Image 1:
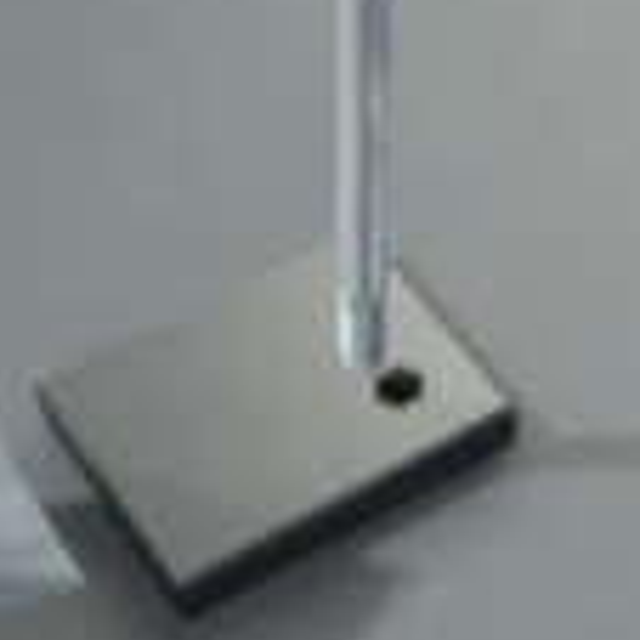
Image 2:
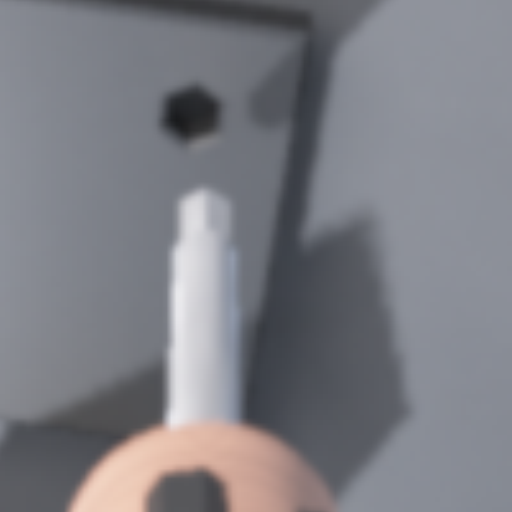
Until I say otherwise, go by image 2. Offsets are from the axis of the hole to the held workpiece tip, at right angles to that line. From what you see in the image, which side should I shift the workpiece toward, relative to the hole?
The left
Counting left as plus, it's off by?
-1.6 mm
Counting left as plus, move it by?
1.6 mm
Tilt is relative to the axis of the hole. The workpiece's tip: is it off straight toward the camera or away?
Away, by 6°.
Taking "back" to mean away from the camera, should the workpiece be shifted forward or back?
forward
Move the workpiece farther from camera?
No
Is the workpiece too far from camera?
Yes
